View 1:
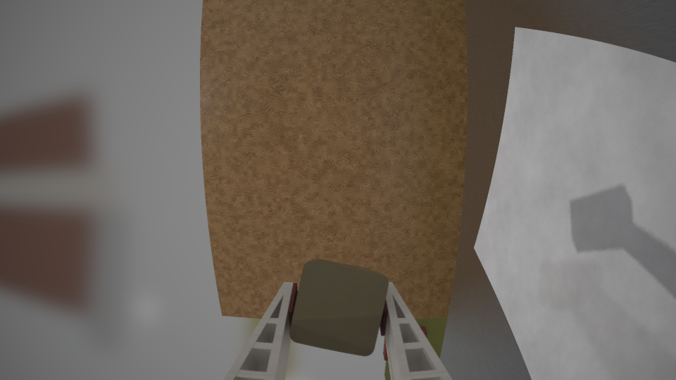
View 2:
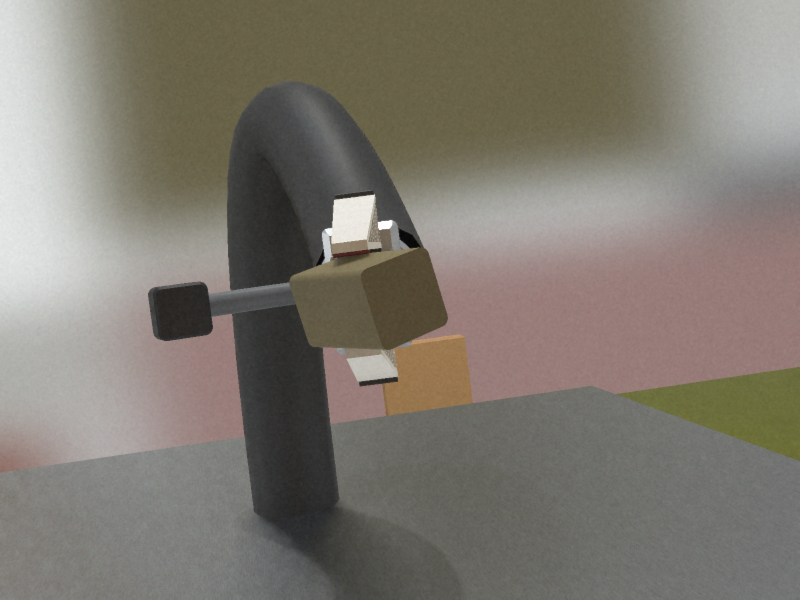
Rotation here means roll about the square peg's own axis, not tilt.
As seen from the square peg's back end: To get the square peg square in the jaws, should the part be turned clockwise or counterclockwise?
Counterclockwise

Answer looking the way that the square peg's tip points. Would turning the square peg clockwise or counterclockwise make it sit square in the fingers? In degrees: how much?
Counterclockwise, 12°

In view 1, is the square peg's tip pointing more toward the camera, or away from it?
Away
